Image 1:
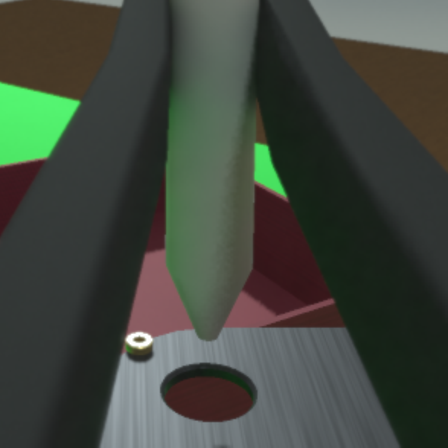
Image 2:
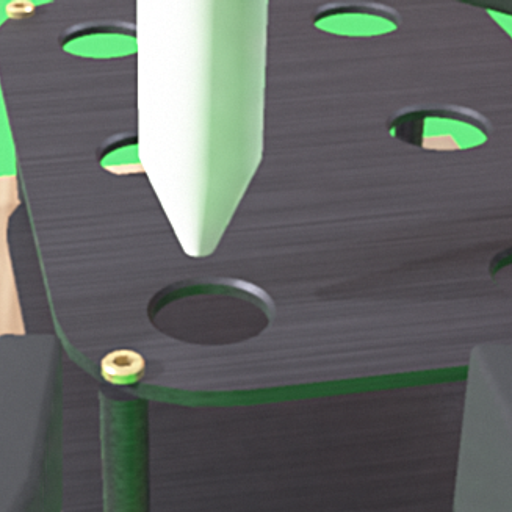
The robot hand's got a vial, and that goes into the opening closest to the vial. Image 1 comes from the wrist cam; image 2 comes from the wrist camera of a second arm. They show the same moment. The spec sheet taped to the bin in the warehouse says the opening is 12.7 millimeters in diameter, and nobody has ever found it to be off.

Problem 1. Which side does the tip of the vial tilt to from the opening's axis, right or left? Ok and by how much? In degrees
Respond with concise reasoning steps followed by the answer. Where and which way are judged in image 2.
Tip at [199, 248]
20 mm back along its center line: [201, 68]
If it were straight, that would be at [200, 68]
The difference has a component of 1.2 px right
At about 10.36 px/mm, that's 1.2 / 10.36 = 0.1 mm
Its rear end leans asin(0.1 / 20) = 0° that way
Final answer: 0°
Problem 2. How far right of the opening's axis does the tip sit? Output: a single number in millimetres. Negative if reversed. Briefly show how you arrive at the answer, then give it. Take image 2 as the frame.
Tip at [199, 248], opening at [211, 309]
Gap along the axis ≈ 7.7 mm
Pushed straight in, it lands at [199, 311]
Its miss has a component of 12.0 px left
Scale that way ≈ 9.37 px/mm
Offset = 12.0 / 9.37 = 1.3 mm
Final answer: -1.3
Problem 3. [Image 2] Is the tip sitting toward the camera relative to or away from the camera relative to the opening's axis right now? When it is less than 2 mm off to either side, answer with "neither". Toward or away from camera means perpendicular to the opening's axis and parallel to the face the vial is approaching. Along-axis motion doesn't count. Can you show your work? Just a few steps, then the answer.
Image 2: tip at [199, 248], opening at [211, 309]
Image 1: tip at [207, 335], opening at [208, 390]
Let g be the gap along the axis, d the offset away from image 2's camera, and s the offset to the right in image 2
s ≈ -1.3 mm
In image 2 it looks 6.3 mm out along the axis: 0.85 g + 0.53 d = 6.3
In image 1 it looks -0.3 mm across the axis (right is positive): 0.99 d - 0.11 s = -0.3
Solving: g = 7.7 mm, d = -0.4 mm
Final answer: neither
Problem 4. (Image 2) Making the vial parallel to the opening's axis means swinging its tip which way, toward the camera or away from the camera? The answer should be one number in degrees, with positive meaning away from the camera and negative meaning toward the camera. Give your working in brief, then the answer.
If it were straight, the vial would be seen about 60° from end-on
It's seen about 60° from end-on
Its rear end leans 60 - 60 = 0°
Final answer: 0
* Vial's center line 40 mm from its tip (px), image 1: [212, 60]
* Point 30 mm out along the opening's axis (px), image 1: [211, 189]
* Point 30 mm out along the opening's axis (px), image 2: [214, 44]
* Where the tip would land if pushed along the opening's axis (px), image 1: [206, 385]
